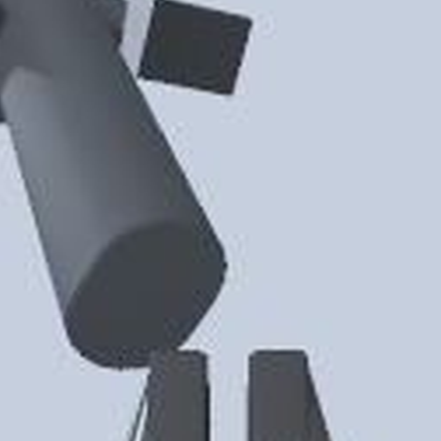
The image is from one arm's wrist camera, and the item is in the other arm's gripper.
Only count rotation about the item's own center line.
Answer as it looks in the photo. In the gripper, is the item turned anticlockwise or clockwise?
clockwise
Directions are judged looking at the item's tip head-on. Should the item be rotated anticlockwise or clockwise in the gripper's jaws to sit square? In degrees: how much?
15° anticlockwise
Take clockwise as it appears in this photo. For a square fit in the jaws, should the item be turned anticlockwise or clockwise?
anticlockwise
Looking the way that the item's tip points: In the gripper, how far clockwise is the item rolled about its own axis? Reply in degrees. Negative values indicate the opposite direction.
-15
